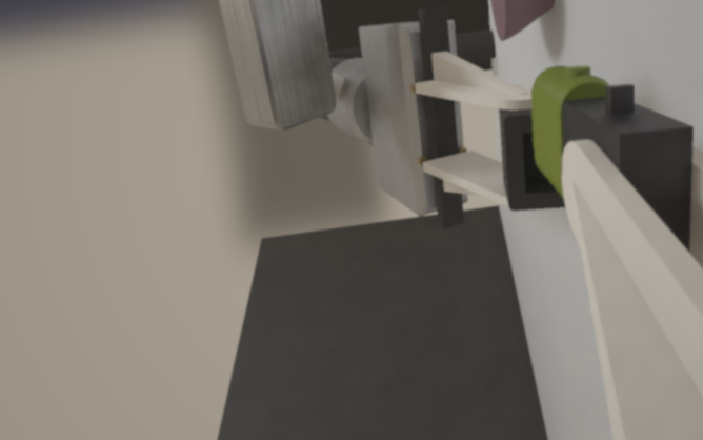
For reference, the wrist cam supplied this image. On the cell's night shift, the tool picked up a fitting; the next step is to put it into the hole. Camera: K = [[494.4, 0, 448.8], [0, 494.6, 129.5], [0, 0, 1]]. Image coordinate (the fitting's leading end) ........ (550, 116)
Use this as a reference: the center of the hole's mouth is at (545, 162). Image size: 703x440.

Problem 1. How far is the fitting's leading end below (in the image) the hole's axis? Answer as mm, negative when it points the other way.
-16.5

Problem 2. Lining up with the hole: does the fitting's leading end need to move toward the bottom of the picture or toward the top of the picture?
down

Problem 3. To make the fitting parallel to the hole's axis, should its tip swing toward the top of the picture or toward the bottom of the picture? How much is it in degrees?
0 deg

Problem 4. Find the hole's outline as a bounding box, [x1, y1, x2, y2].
[522, 129, 568, 193]

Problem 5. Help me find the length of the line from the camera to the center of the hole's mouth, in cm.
16.0 cm

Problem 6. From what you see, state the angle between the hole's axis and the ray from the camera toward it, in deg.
19 deg

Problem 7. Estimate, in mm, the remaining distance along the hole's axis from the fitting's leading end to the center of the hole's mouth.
7.8 mm

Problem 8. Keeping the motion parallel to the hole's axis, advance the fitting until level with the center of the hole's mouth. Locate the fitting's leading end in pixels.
(546, 111)
